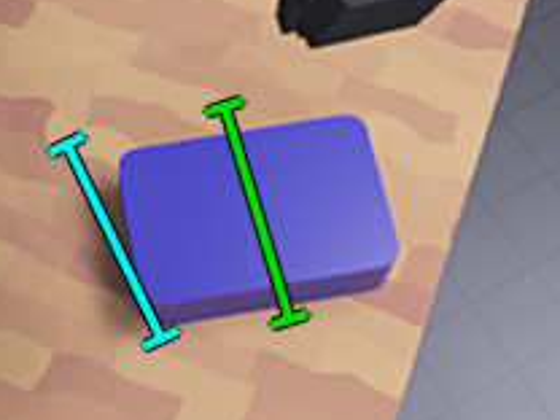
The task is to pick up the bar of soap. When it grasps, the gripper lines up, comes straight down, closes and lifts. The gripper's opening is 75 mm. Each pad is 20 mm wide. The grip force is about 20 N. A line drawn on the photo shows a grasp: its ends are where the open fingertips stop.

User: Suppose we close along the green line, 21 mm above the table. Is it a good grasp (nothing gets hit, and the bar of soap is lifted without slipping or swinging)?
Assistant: Yes
